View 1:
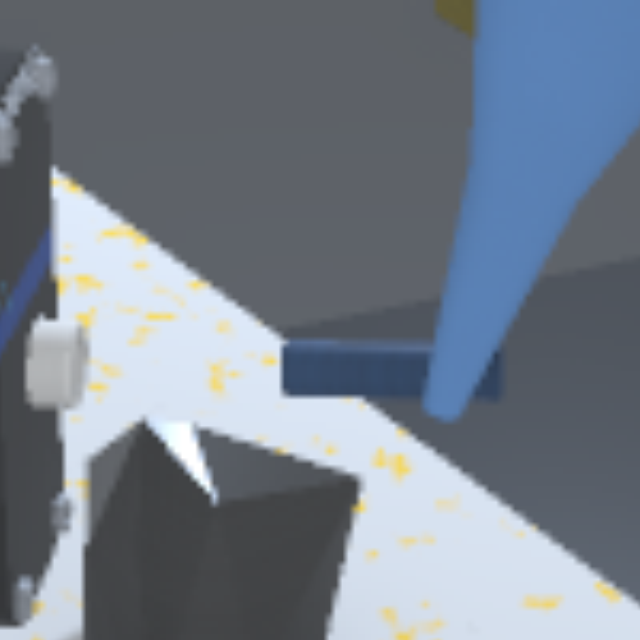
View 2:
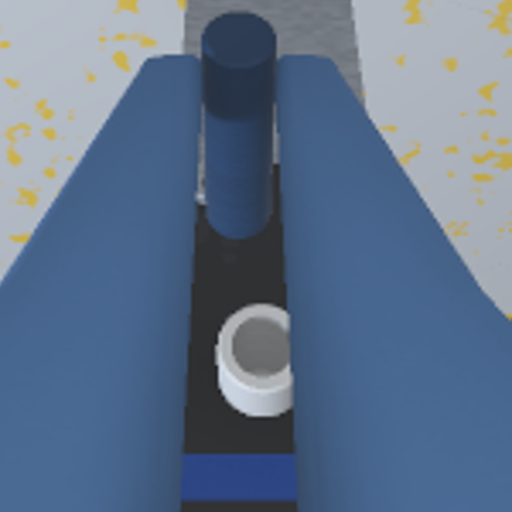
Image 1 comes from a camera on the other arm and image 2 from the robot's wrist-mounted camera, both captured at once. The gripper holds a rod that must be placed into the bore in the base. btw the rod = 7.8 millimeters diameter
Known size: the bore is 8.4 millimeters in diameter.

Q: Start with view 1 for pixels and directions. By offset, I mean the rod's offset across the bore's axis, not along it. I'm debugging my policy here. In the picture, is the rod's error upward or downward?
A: Upward
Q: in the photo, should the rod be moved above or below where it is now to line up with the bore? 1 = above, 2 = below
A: 2
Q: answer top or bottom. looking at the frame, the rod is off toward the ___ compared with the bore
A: top
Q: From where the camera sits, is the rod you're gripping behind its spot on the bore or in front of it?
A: Behind
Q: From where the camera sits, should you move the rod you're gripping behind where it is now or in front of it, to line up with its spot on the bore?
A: In front
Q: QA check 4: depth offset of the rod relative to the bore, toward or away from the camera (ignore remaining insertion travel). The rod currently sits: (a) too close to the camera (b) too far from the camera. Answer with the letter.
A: b
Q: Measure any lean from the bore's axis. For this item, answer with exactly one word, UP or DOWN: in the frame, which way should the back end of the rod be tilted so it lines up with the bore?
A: DOWN
